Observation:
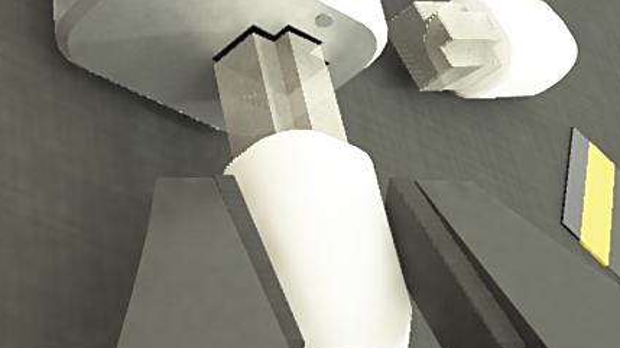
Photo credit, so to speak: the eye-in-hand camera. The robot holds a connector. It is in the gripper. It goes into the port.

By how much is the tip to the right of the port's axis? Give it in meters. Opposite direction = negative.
-0.0001
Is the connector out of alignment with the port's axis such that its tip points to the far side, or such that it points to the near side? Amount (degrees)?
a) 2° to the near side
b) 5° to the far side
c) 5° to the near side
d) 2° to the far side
a
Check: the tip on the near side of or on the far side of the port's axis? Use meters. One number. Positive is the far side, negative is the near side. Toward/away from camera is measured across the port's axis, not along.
-0.0001
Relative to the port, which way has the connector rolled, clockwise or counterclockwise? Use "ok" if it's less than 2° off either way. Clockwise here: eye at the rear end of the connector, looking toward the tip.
ok
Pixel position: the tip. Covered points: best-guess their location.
(270, 63)
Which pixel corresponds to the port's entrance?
(270, 61)
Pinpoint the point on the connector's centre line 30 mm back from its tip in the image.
(323, 289)
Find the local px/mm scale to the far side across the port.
5.5
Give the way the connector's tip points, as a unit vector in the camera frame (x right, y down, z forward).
[-0.04, -0.80, 0.60]
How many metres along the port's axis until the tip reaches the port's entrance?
0.0005 m
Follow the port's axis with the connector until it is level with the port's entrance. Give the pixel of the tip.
(269, 60)
